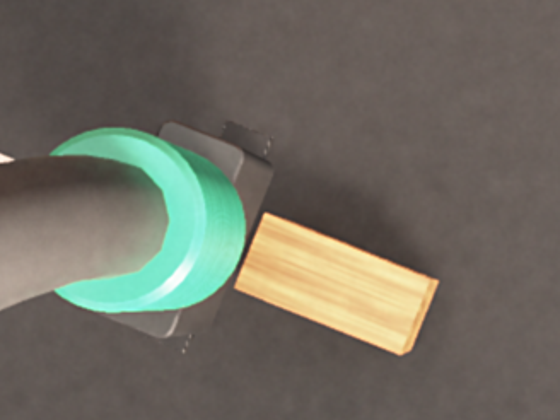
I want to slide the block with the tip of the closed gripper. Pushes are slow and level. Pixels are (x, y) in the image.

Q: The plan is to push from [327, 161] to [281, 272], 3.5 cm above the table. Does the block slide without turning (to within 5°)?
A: No.
